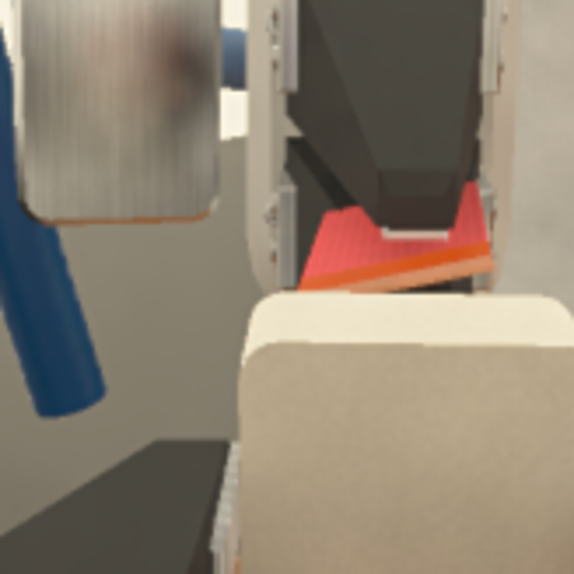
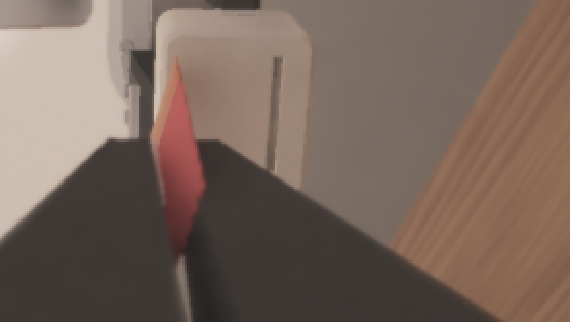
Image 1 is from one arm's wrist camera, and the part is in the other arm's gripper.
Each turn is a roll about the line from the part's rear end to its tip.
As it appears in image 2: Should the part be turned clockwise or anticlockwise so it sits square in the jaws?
anticlockwise

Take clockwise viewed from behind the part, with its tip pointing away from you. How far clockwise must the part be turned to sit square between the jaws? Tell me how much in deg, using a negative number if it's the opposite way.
-14

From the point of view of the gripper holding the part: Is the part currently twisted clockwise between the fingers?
yes

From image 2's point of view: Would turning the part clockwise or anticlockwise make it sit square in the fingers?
anticlockwise
